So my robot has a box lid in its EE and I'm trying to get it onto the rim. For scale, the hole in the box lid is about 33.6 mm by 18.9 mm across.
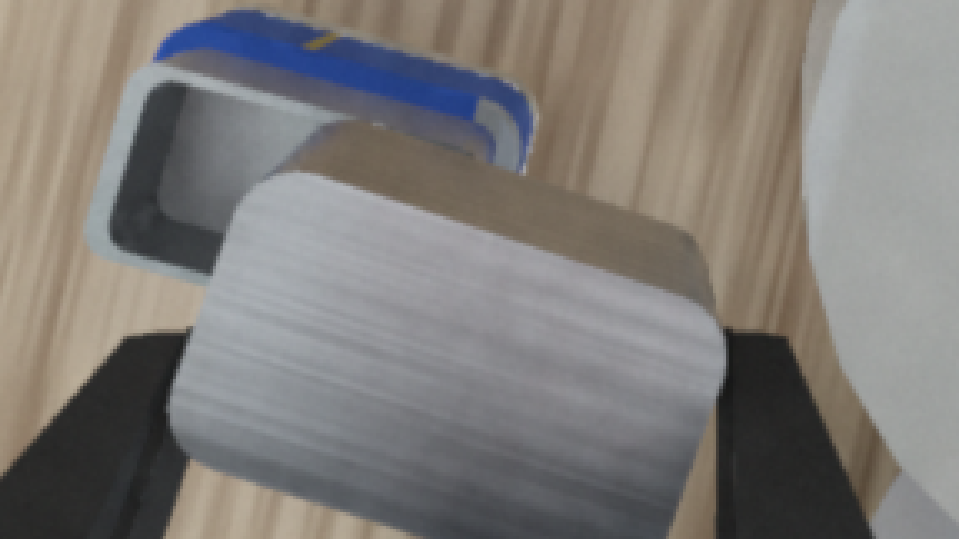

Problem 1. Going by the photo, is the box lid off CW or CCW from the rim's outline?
It's off 3° CW.

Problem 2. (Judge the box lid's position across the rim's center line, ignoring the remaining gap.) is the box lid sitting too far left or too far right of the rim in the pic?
too far right

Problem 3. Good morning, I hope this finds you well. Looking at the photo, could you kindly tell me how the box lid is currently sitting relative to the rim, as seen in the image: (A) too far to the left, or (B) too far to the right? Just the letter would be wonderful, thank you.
B

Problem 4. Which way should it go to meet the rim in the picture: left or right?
Left

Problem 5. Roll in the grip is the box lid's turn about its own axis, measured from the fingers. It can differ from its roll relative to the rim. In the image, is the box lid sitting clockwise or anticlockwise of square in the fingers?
clockwise

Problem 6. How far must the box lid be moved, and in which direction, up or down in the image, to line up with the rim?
6.3 mm up
